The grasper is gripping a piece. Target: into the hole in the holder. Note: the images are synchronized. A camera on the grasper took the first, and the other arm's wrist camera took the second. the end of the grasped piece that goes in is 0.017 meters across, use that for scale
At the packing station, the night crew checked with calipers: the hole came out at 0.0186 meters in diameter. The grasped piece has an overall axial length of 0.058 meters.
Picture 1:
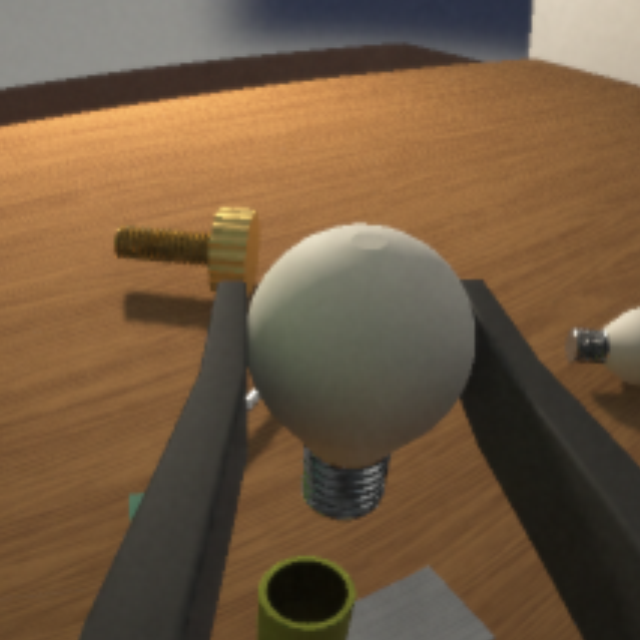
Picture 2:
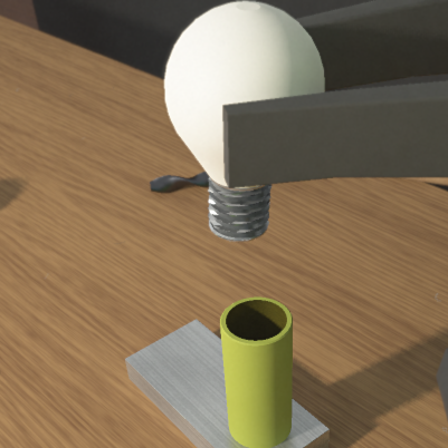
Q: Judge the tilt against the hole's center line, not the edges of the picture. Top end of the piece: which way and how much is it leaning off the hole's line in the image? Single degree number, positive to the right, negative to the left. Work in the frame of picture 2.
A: 5°
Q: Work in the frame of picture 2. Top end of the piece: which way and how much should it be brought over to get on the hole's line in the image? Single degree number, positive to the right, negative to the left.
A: -5°
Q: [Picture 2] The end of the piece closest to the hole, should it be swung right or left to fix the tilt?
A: It should be swung right.
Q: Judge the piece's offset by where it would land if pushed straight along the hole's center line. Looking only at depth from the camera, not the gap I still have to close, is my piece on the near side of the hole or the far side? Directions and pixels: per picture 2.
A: It's on the far side.
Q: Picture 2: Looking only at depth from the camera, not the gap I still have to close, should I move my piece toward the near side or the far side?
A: Toward the near side.
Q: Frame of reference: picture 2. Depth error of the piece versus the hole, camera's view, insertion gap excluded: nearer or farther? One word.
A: farther
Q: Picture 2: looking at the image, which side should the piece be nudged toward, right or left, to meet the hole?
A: right
